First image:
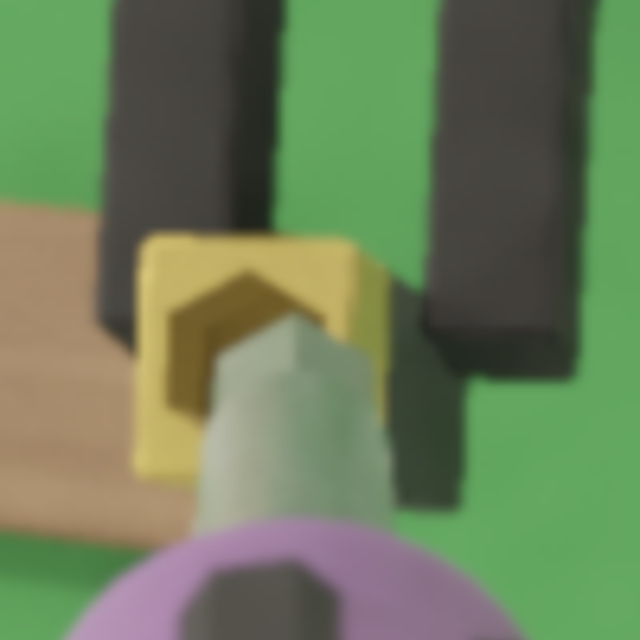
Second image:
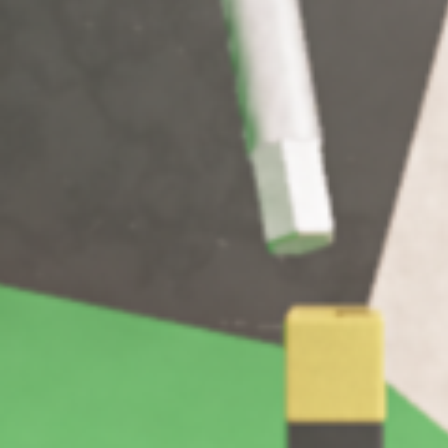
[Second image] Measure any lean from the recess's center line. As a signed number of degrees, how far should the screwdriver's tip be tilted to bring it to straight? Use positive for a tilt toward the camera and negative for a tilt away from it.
-18°
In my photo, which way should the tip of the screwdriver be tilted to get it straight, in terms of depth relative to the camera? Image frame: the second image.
Away from the camera
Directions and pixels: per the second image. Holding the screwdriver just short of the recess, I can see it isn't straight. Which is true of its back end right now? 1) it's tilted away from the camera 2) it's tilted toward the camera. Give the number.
1
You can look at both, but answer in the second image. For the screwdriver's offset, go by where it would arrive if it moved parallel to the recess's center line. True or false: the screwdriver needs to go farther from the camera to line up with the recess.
False
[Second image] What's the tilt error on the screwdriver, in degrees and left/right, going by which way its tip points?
9° right
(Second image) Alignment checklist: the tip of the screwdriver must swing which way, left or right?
left
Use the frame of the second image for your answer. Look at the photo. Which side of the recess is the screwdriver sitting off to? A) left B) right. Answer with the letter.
A
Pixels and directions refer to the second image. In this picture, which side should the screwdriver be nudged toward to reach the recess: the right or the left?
It should be nudged toward the right.
